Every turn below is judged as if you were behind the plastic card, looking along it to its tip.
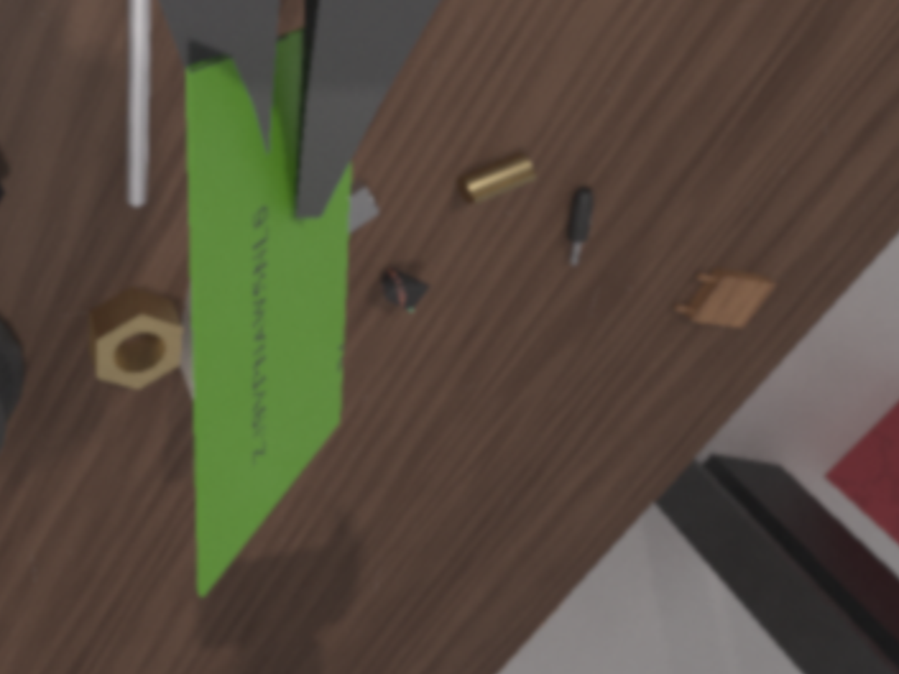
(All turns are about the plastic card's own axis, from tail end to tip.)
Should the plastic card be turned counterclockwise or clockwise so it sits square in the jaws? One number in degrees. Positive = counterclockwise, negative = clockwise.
31.3

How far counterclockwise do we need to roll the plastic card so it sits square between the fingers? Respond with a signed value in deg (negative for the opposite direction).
31.3
